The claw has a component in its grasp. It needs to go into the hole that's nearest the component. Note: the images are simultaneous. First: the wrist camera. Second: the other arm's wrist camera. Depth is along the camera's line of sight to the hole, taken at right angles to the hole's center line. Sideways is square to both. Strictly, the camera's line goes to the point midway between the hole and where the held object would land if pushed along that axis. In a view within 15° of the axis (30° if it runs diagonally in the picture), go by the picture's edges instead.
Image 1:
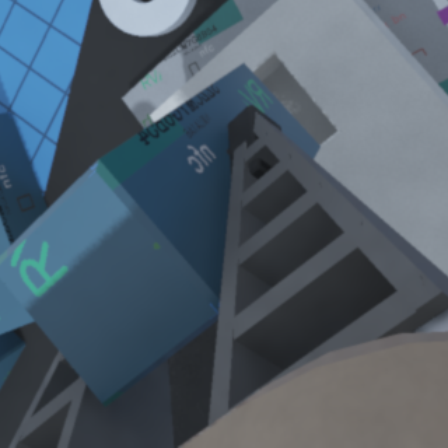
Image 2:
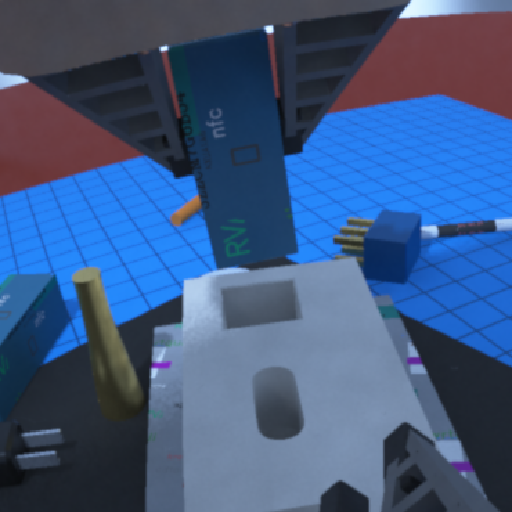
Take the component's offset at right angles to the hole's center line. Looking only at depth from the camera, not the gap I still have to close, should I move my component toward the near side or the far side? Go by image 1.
Toward the far side.
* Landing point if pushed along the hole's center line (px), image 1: (272, 125)
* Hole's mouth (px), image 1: (268, 122)
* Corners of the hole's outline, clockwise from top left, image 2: (220, 288), (293, 278), (303, 317), (223, 329)
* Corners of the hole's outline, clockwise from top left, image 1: (204, 113), (273, 53), (337, 131), (263, 190)
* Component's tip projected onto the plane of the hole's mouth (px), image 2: (261, 304)
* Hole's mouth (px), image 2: (259, 302)

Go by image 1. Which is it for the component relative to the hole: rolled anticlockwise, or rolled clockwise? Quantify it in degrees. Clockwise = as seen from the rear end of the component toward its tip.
Anticlockwise, 1°
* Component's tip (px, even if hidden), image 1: (244, 137)
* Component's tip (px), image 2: (253, 240)
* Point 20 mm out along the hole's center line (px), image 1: (249, 129)
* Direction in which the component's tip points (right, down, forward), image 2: [0.04, 0.72, 0.69]

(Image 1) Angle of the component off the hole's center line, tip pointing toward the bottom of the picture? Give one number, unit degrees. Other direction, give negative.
-9
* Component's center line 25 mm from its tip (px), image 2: (242, 183)
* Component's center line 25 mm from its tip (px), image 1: (215, 167)
